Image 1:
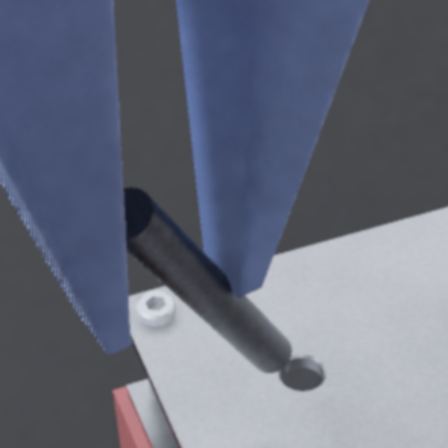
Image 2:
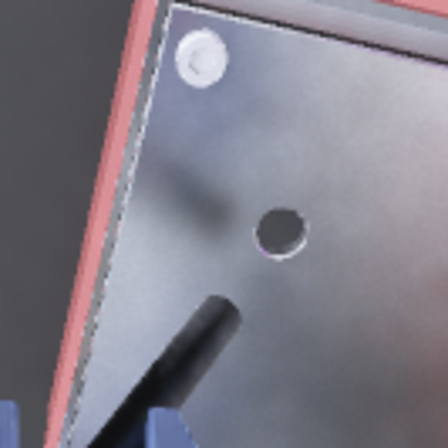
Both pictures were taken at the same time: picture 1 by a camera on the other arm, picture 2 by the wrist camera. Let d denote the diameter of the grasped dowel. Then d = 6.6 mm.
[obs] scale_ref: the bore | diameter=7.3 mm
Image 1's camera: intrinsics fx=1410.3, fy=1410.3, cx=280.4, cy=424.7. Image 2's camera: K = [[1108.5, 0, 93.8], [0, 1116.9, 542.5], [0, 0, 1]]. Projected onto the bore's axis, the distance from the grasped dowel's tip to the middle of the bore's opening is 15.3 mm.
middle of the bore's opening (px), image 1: [302, 372]
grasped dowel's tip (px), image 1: [271, 352]
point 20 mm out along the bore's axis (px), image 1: [304, 287]
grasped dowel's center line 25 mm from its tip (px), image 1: [214, 297]
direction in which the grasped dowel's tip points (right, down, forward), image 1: [0.30, 0.25, 0.92]
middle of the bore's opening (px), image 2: [281, 233]
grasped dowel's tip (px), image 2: [220, 315]
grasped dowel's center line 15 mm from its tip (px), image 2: [170, 380]
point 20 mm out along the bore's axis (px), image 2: [293, 303]
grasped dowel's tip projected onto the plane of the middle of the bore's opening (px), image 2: [215, 262]
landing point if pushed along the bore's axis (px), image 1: [271, 415]
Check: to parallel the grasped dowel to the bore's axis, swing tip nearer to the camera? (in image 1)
yes
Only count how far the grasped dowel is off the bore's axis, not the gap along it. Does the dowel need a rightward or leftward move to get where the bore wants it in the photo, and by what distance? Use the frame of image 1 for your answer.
Rightward, 5 mm
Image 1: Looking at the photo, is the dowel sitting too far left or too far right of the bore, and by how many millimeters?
Too far left, 5 mm
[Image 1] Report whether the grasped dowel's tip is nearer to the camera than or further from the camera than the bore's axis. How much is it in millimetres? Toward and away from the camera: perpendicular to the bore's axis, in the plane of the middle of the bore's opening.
nearer, 9 mm
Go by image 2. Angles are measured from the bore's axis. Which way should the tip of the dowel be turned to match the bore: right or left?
Left
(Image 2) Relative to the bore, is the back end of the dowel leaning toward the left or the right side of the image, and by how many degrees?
Toward the left side, 29 degrees
